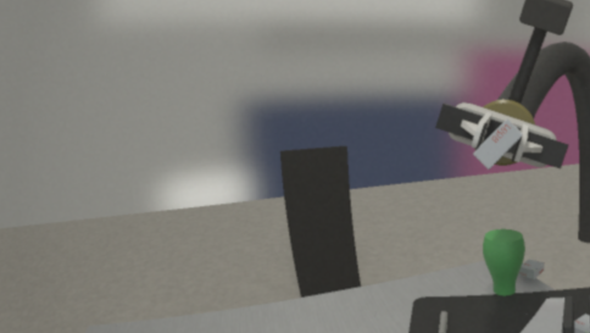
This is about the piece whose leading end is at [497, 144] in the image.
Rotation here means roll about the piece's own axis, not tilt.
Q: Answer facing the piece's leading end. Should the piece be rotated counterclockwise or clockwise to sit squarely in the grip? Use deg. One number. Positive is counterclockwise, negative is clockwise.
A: 27
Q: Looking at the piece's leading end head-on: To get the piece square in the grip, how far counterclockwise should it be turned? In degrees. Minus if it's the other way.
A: 27
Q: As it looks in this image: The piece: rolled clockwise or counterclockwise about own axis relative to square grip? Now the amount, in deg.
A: clockwise, 27°
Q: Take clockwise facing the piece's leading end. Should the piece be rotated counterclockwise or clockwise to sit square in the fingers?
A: counterclockwise
